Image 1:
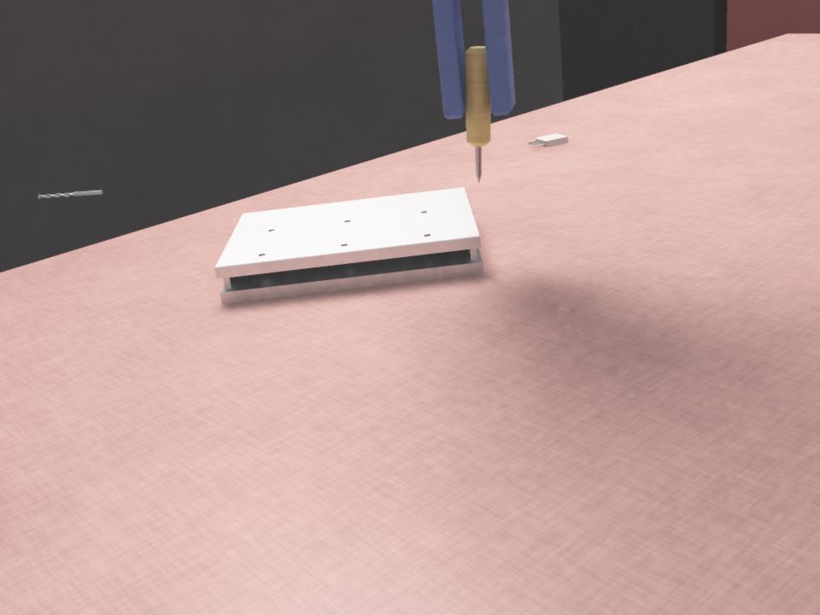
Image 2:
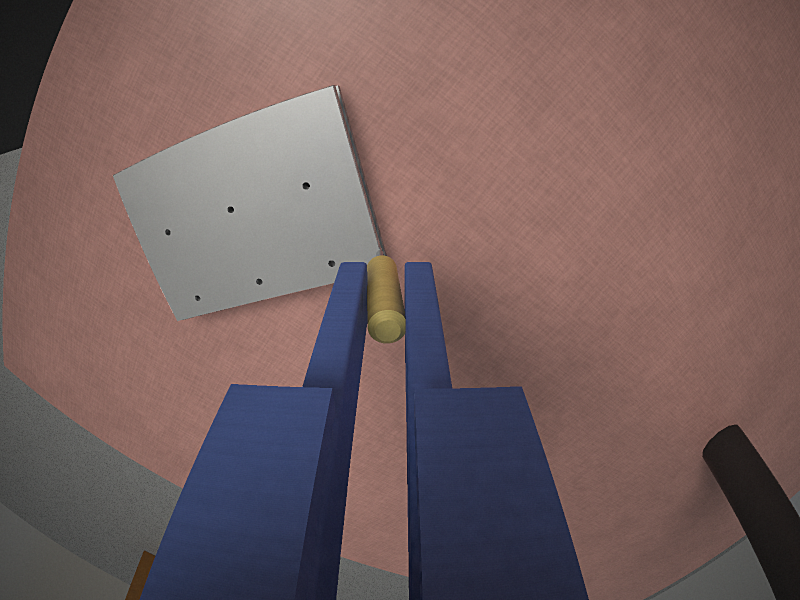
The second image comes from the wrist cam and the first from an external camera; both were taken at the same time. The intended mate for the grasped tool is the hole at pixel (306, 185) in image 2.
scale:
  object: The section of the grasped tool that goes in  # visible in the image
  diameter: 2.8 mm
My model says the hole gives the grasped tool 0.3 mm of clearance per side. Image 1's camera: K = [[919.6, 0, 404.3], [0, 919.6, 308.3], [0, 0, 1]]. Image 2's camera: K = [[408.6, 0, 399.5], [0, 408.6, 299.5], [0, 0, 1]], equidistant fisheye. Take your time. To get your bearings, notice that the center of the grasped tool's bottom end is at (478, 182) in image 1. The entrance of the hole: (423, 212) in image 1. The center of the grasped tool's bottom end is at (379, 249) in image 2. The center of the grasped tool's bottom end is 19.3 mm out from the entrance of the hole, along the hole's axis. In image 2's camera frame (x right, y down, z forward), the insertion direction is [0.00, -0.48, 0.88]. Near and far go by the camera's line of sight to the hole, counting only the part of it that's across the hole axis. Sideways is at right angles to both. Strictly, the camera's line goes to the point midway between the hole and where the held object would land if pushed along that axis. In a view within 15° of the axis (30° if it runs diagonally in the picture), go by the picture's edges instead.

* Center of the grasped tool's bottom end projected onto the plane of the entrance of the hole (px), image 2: (381, 233)
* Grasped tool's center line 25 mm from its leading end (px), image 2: (382, 275)
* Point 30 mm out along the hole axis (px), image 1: (417, 152)
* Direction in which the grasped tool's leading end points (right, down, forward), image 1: [0.04, 0.92, 0.39]

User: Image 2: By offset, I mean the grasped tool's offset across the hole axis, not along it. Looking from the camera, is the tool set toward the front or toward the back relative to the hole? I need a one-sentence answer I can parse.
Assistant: It is set toward the back.

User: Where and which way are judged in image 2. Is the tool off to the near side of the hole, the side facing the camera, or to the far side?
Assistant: far
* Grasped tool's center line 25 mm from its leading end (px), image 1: (478, 128)

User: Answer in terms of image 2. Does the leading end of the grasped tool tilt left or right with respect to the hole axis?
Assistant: Left

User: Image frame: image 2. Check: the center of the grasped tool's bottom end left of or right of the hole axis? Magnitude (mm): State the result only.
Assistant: 39 mm right

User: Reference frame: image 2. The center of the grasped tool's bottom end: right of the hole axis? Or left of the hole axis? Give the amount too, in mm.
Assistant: 39 mm right
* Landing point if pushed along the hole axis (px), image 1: (482, 223)
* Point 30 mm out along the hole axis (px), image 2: (288, 204)

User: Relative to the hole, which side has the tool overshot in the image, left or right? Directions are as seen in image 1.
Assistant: Right

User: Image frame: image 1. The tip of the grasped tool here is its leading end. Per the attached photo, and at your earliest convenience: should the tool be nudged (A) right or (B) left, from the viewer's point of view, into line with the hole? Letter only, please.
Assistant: B
